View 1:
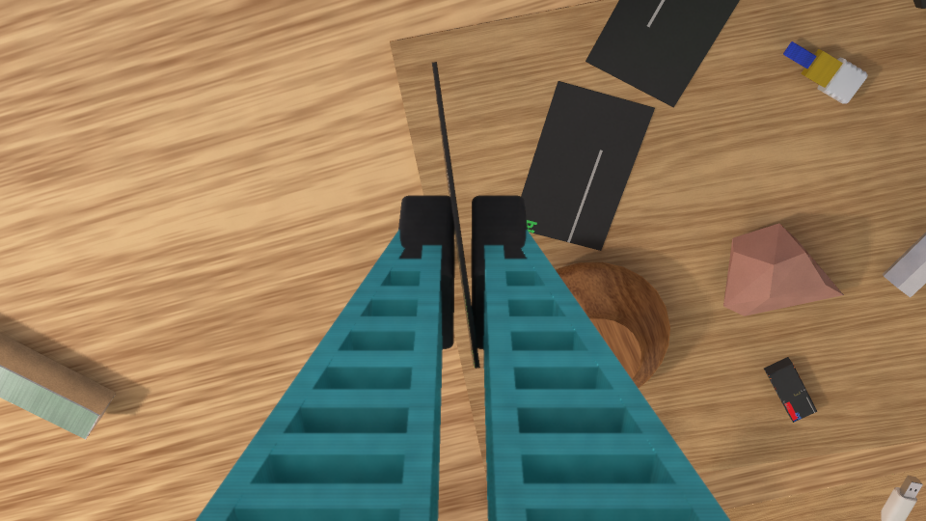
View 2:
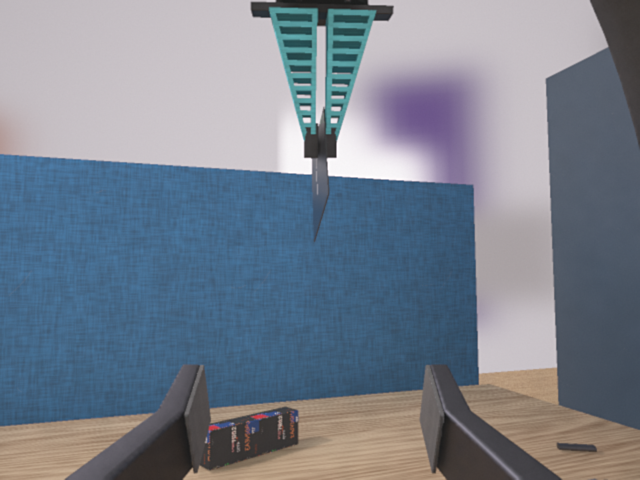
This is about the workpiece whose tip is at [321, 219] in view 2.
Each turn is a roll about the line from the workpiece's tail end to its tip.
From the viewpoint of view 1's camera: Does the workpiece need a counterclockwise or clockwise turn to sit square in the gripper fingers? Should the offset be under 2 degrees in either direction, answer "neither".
Clockwise

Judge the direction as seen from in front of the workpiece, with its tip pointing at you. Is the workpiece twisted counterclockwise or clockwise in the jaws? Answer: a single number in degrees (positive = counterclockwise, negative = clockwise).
-8

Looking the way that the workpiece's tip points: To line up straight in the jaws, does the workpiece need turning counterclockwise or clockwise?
Clockwise

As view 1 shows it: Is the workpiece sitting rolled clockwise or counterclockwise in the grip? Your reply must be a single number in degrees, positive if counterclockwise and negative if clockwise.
+8
